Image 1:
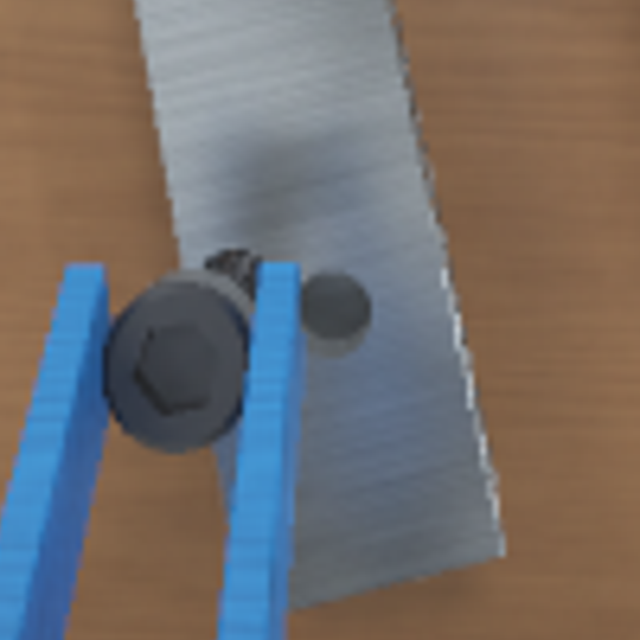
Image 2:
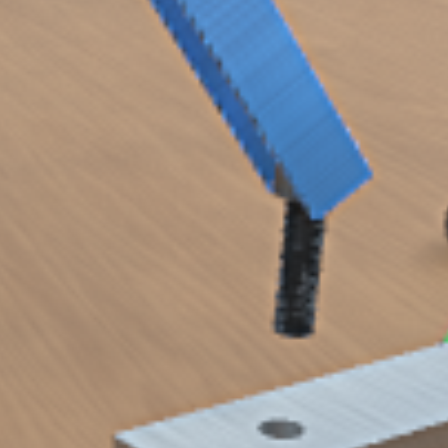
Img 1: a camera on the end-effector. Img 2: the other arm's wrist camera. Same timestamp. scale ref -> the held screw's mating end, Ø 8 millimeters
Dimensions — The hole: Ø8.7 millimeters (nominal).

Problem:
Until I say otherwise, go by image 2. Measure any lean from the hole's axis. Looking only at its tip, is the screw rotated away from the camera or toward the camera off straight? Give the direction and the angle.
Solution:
Toward the camera, 3°
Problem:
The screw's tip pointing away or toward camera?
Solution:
toward
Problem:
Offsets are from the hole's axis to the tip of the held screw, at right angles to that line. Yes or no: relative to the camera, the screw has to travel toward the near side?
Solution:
Yes
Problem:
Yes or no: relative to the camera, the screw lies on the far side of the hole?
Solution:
Yes
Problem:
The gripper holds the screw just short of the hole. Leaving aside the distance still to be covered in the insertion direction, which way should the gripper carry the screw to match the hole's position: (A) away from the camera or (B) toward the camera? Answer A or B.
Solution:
B
